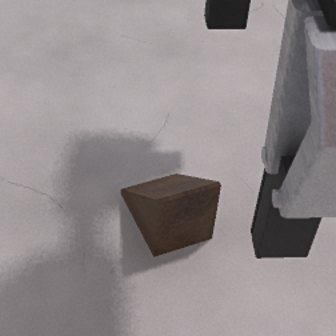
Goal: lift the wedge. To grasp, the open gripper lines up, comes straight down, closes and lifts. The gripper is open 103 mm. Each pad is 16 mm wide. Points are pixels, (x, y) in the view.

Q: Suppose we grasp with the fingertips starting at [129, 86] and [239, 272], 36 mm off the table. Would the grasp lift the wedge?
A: No
